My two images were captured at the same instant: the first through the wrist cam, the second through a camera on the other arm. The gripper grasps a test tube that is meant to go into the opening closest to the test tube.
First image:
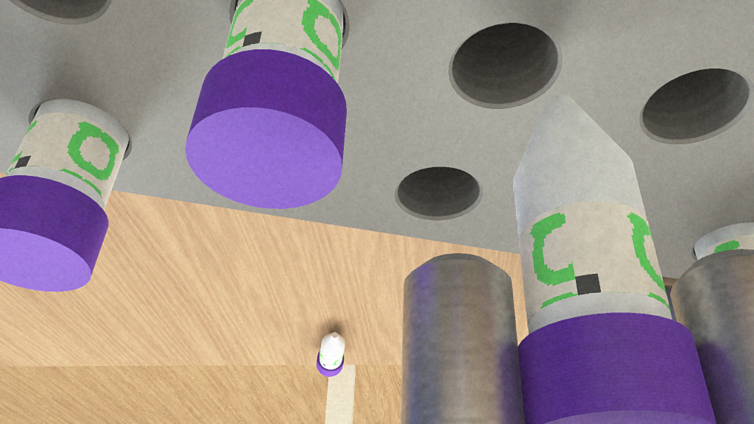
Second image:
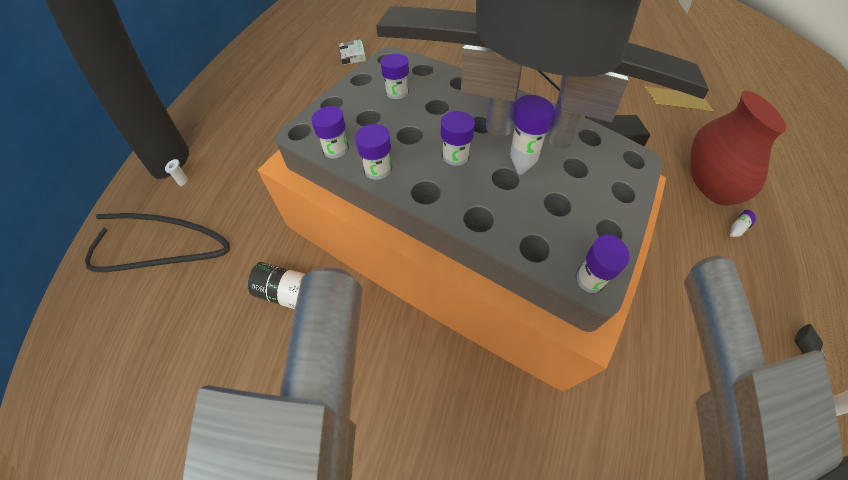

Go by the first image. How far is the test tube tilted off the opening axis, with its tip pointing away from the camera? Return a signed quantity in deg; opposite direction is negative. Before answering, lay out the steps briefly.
If it were straight, the test tube would be seen about 46° from end-on
It's seen about 47° from end-on
Its tail end leans 47 - 46 = 1° farther from the camera, so its tip points closer to the camera
So: -1
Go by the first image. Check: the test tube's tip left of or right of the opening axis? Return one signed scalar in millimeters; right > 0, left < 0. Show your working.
Tip at (558, 103), opening at (504, 68)
Gap along the axis ≈ 7.4 mm
Pushed straight in, it lands at (551, 67)
Its miss has a component of 46.3 px right
Scale that way ≈ 7.25 px/mm
Offset = 46.3 / 7.25 = 6.4 mm
So: 6.4
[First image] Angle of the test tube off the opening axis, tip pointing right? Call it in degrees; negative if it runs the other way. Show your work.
Tip at (558, 103)
30 mm back along its center line: (594, 303)
If it were straight, that would be at (599, 301)
The difference has a component of 5.5 px left
At about 9.77 px/mm, that's 5.5 / 9.77 = 0.6 mm
Its tail end leans asin(0.6 / 30) = 1° that way, so its tip points right
So: 1
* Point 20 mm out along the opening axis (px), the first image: (519, 176)
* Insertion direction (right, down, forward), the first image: [0.03, -0.80, 0.59]
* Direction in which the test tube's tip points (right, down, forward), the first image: [0.04, -0.81, 0.58]
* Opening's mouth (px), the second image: (505, 178)
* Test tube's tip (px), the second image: (520, 171)
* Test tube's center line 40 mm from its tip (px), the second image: (533, 113)
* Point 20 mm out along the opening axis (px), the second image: (511, 152)
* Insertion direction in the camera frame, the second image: [0.04, 0.52, 0.85]
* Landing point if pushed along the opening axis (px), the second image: (517, 181)
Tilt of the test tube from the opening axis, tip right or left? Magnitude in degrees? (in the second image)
Right, 1°
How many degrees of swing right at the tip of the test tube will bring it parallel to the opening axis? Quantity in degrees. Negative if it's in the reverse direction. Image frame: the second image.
-1
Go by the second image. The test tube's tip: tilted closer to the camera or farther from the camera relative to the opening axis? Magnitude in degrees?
Farther, 1°
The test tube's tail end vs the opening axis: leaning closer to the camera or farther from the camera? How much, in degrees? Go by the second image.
Closer, 1°
